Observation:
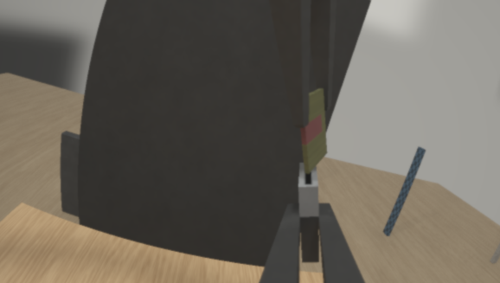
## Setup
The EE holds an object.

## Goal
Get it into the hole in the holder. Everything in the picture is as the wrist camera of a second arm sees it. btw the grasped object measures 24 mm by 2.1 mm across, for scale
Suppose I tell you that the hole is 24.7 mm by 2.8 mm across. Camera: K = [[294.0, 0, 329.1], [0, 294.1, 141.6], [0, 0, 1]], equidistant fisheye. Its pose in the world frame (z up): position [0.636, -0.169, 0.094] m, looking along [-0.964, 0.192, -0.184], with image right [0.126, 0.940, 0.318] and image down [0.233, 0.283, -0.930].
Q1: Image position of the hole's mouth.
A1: [308, 173]
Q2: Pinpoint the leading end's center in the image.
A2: [316, 162]
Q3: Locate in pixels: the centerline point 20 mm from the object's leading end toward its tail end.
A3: [313, 120]
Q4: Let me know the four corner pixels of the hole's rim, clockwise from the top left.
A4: [305, 164], [310, 164], [311, 184], [304, 184]
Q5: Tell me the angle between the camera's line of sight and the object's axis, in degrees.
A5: 67
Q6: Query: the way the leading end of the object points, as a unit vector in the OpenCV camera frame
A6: [0.06, 0.94, 0.32]
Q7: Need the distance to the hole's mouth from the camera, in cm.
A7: 13.3 cm
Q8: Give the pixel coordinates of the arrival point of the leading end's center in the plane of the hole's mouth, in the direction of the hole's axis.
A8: [316, 170]
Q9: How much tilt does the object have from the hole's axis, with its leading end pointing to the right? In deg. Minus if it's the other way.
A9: +4
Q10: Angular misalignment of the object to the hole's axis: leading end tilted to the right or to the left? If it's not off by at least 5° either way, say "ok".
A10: ok
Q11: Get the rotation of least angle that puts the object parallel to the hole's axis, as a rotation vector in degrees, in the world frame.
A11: [-4, -3, -1]
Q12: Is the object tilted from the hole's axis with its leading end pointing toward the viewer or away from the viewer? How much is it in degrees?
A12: 4° away
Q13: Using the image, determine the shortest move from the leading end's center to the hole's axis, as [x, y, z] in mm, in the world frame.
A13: [2.8, -4.0, -1.4]
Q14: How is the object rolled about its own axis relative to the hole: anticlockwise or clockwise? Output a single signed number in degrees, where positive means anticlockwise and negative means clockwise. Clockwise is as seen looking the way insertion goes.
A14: -22
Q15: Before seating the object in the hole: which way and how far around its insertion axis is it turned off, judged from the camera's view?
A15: clockwise 22°
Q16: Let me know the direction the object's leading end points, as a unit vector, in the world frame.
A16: [-0.08, 0.38, -0.92]
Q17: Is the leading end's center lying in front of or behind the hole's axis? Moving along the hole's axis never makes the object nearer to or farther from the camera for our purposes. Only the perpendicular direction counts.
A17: Behind
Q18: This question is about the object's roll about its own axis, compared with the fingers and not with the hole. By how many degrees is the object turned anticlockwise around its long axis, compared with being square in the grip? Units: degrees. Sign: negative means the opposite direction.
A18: -1
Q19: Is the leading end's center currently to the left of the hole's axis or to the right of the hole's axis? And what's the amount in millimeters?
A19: 4.0 mm right
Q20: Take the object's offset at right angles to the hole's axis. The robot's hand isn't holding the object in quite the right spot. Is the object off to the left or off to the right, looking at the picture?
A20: It's off to the right.
